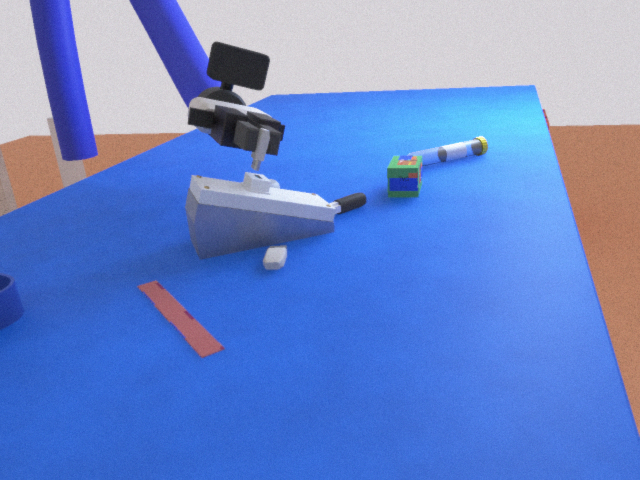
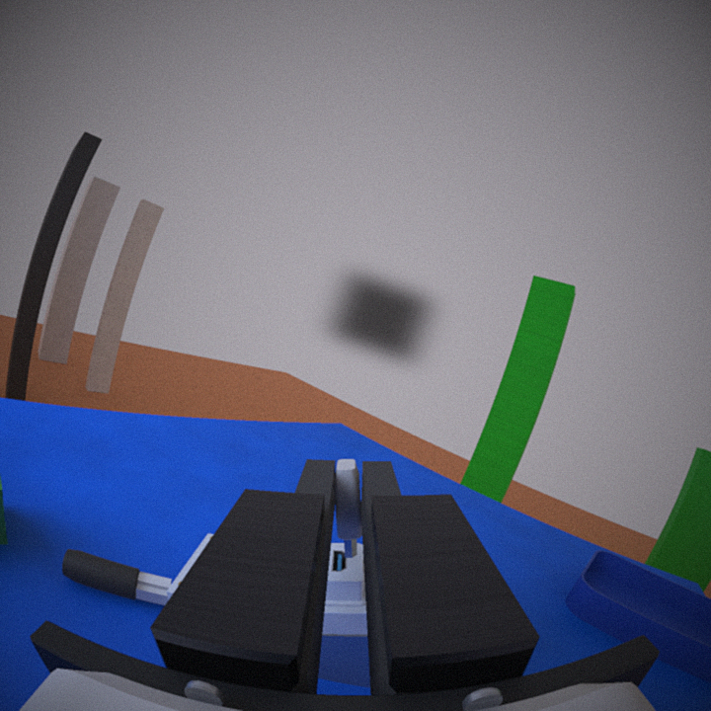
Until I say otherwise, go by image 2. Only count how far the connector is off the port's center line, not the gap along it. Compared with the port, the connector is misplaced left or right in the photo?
Right

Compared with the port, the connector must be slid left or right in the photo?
Left

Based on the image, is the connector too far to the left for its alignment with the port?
No

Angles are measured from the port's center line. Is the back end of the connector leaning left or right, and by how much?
Left, 3°

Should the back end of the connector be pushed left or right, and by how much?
Right, 3°
